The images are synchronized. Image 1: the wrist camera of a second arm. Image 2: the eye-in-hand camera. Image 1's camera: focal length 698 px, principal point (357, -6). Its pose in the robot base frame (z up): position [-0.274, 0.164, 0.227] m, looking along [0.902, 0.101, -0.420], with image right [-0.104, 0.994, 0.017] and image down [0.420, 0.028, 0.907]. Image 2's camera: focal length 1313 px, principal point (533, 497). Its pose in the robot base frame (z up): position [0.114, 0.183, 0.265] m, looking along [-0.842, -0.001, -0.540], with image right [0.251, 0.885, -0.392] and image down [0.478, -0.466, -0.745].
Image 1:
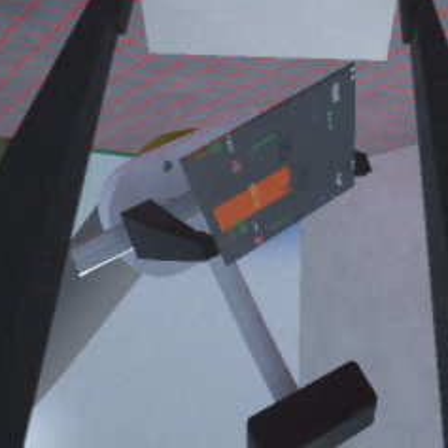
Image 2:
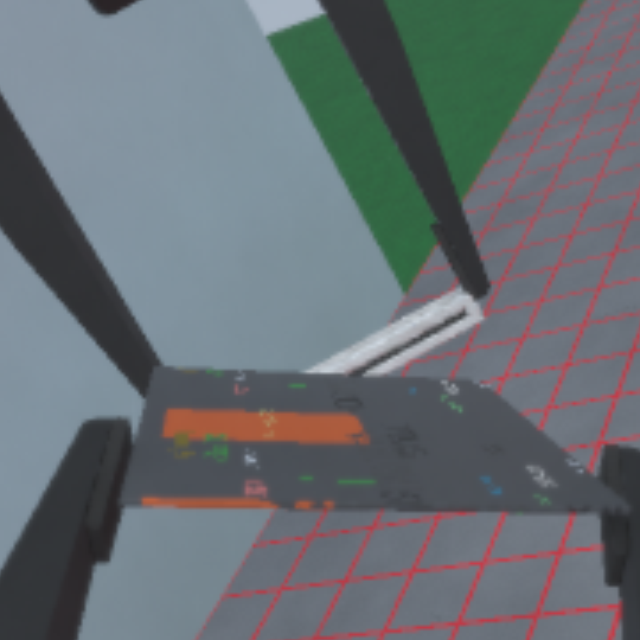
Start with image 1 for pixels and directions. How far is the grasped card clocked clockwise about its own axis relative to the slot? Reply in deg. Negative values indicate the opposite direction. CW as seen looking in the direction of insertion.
+32
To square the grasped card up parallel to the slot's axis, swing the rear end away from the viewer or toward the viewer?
Toward
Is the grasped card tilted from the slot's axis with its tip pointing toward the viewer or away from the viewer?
Toward
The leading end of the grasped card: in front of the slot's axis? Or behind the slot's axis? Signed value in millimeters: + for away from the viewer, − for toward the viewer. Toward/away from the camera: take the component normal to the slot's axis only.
-3.0
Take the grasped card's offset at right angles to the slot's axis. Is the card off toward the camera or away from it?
toward
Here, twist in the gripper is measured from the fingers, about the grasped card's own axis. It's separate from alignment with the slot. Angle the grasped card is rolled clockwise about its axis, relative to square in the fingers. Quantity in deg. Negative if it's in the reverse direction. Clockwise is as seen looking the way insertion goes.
0
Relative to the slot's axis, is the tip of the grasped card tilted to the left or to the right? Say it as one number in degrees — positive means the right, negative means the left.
-5
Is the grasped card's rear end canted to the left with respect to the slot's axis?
No
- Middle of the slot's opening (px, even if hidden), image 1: (270, 49)
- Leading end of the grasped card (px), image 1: (271, 109)
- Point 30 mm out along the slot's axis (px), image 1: (269, 122)
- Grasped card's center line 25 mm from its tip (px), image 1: (278, 150)
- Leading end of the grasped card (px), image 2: (322, 375)
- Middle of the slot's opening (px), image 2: (336, 384)
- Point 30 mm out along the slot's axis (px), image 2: (323, 398)
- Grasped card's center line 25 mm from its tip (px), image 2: (335, 402)
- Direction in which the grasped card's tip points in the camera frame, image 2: [-0.23, -0.25, 0.94]
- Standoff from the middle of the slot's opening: 20.2 mm
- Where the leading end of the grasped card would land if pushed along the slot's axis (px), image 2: (330, 368)
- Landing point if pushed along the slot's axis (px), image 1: (271, 58)
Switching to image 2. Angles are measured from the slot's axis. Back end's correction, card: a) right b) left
b
